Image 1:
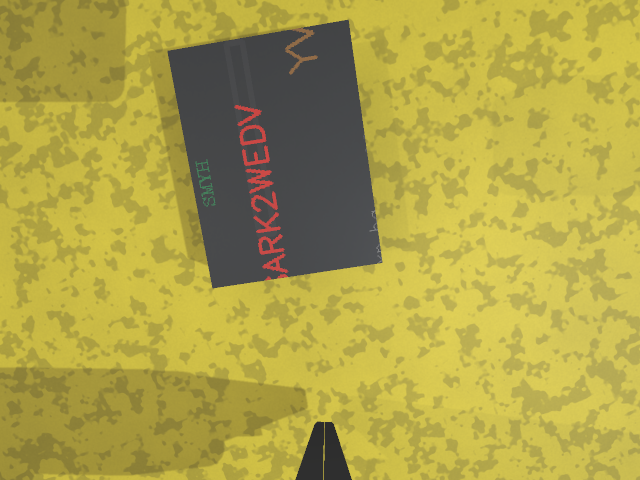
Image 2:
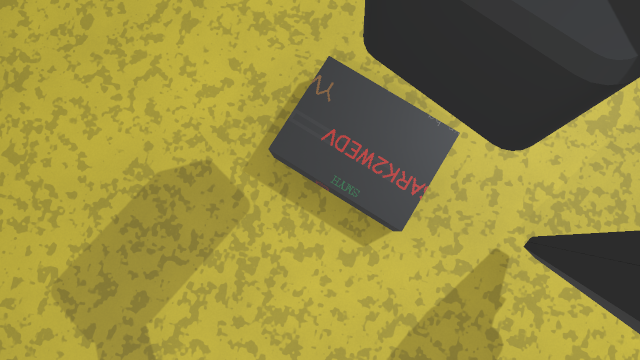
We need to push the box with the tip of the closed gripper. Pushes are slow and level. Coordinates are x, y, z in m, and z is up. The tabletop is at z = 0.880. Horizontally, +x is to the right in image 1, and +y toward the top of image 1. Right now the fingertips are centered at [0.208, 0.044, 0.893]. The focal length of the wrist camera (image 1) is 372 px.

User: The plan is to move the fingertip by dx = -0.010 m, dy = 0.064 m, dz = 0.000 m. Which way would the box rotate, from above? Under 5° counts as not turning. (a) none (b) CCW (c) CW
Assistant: a
